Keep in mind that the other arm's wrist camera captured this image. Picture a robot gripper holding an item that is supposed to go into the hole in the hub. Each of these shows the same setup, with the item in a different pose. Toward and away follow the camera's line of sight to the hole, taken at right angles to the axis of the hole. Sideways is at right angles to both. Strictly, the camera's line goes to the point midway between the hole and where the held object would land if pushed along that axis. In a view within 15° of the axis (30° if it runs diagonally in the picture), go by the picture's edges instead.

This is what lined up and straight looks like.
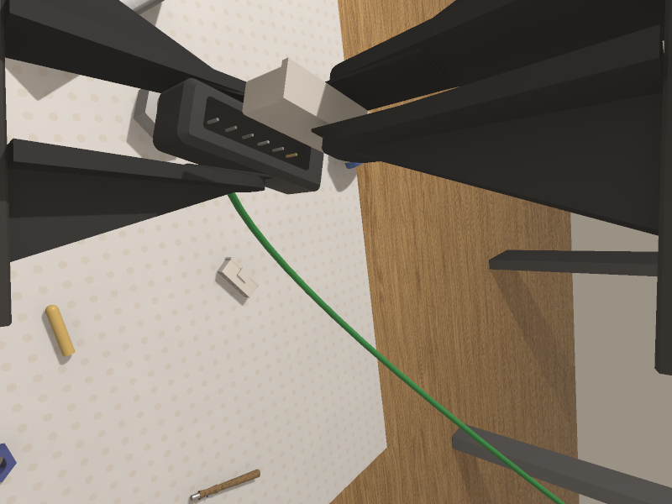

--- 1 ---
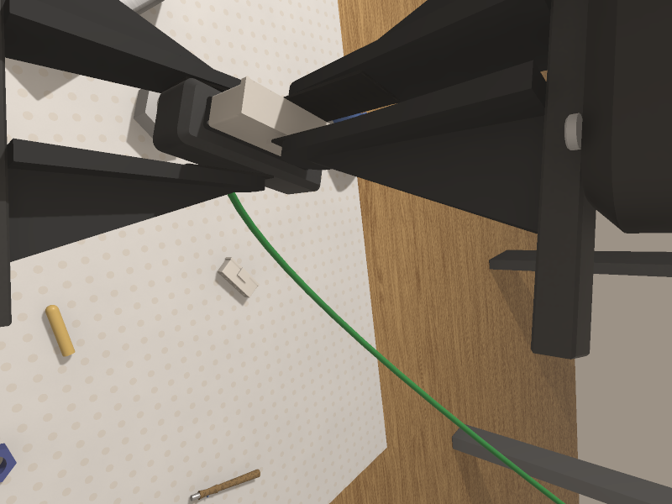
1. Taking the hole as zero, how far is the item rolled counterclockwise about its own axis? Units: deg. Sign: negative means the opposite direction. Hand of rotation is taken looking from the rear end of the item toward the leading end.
0
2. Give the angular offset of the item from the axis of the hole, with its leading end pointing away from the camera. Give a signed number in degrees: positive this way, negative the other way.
0
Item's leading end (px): (267, 136)

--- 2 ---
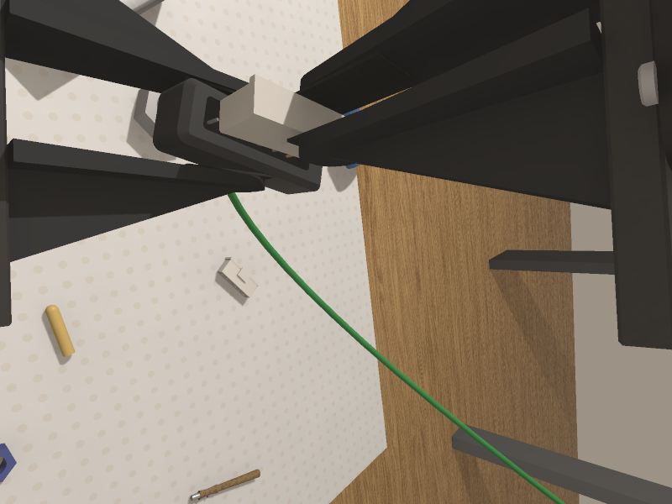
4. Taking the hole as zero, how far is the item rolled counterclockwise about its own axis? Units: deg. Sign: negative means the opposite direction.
4
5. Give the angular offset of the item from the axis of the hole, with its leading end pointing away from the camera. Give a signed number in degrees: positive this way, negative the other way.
0
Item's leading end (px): (281, 137)

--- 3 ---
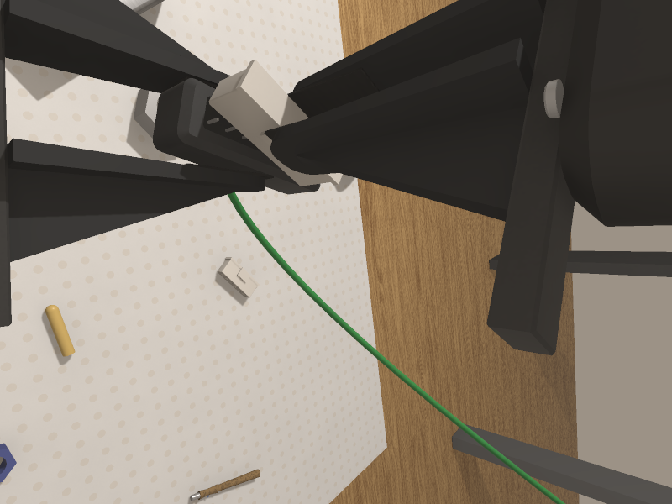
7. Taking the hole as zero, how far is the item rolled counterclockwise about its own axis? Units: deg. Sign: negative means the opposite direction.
-20
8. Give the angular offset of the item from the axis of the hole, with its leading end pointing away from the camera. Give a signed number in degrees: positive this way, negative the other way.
0
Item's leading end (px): (264, 138)
